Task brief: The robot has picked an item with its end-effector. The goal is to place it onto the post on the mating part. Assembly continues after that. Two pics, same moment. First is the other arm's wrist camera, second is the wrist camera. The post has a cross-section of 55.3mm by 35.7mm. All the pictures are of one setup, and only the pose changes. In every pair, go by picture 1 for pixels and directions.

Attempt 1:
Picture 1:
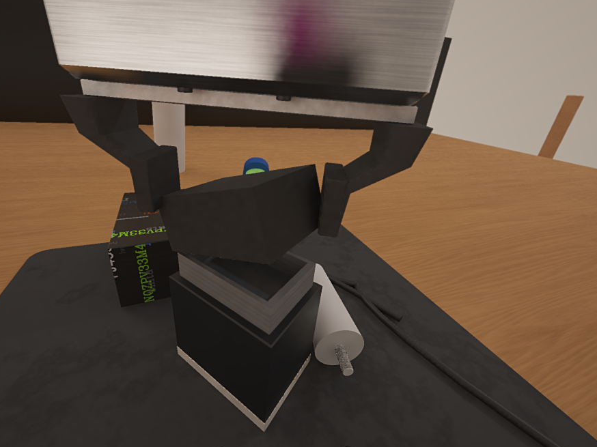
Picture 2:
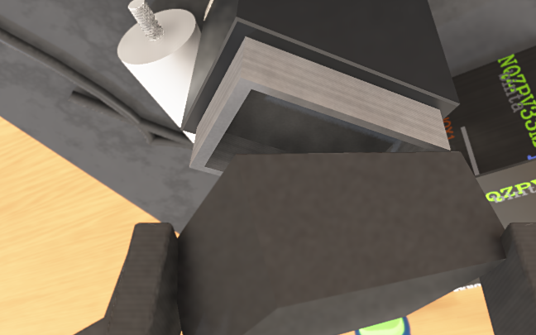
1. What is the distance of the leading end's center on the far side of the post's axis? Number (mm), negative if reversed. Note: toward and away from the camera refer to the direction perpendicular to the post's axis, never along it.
0
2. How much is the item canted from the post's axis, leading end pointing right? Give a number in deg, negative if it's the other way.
15
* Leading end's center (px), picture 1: (247, 237)
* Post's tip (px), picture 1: (246, 258)
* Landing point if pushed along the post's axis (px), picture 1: (246, 258)
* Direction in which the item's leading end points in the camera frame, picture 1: [0.21, 0.95, 0.21]
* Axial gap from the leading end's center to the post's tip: 11 mm

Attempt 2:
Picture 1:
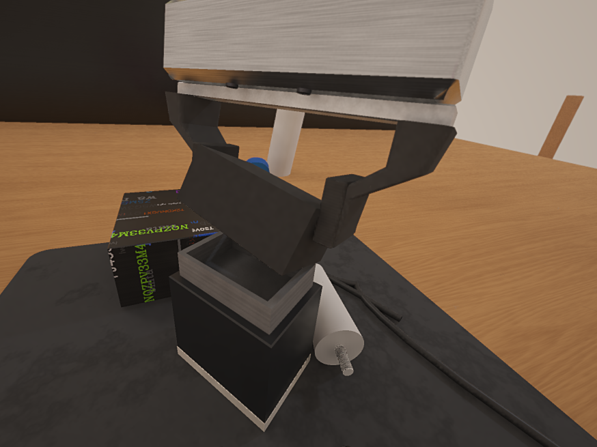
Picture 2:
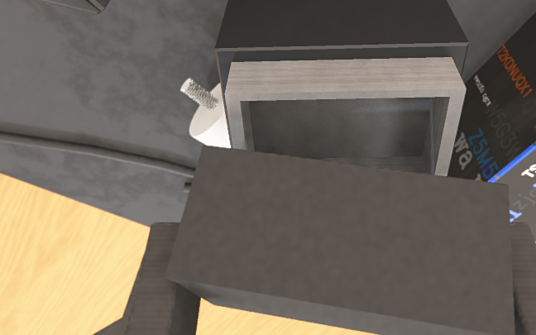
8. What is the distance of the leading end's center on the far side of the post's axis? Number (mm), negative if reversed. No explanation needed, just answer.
2
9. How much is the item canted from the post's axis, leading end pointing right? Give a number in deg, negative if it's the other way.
-23
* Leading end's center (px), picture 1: (250, 231)
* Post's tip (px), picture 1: (246, 258)
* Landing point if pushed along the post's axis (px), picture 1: (250, 255)
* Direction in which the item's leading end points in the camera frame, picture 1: [-0.43, 0.89, 0.16]
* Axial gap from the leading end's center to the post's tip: 13 mm

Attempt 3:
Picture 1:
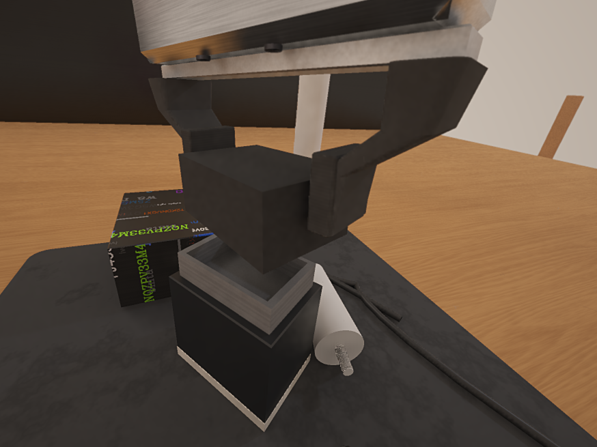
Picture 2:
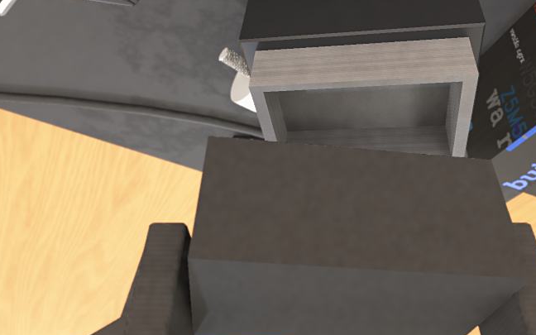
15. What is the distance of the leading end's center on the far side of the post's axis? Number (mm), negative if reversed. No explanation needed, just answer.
-5
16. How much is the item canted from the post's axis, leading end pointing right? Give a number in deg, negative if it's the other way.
3
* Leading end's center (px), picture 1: (259, 221)
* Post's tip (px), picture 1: (246, 258)
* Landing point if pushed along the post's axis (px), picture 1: (257, 264)
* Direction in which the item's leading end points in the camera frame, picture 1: [-0.02, 0.92, 0.38]
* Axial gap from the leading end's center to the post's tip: 22 mm

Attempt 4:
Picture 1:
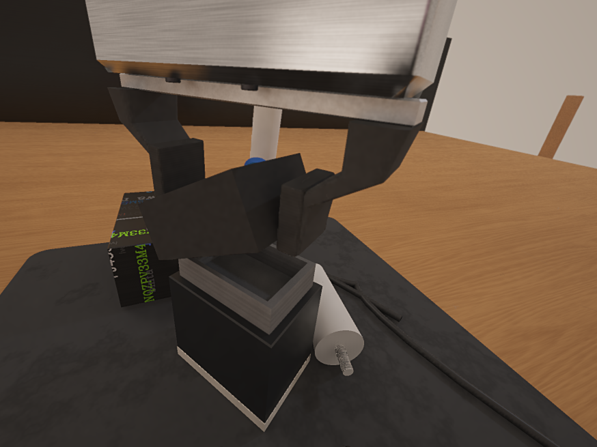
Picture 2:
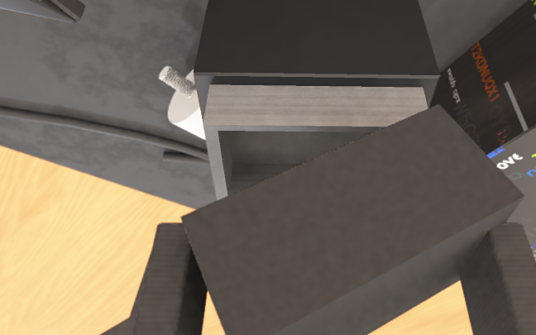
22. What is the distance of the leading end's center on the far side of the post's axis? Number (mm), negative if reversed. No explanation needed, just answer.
-5
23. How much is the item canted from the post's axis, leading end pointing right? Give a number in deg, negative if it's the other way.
19
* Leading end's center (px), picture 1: (237, 237)
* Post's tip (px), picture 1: (246, 258)
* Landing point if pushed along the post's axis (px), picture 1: (236, 265)
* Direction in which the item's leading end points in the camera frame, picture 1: [0.30, 0.95, 0.12]
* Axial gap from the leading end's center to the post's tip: 15 mm

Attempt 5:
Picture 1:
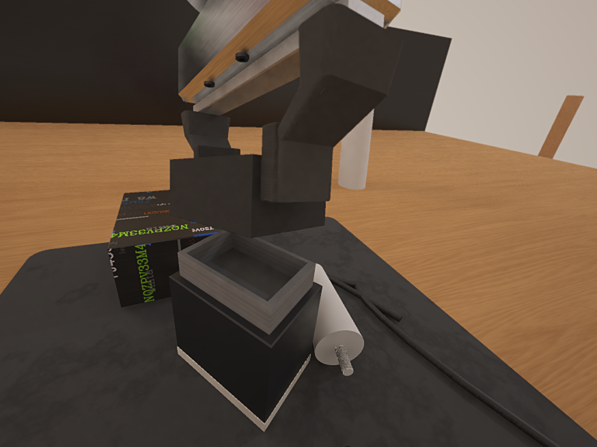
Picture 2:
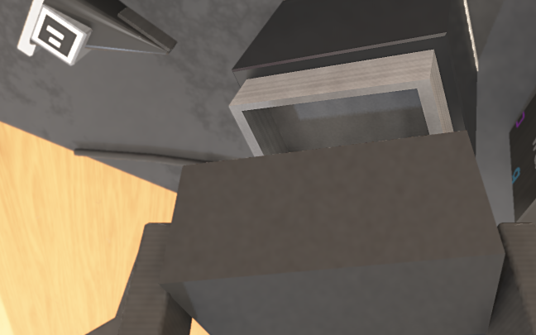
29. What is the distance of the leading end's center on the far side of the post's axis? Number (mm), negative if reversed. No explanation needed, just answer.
2
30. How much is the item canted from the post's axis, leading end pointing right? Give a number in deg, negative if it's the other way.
0
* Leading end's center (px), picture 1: (243, 220)
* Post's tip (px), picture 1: (246, 258)
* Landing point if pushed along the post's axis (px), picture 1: (242, 255)
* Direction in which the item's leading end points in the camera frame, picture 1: [-0.04, 0.99, 0.10]
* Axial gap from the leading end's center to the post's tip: 19 mm
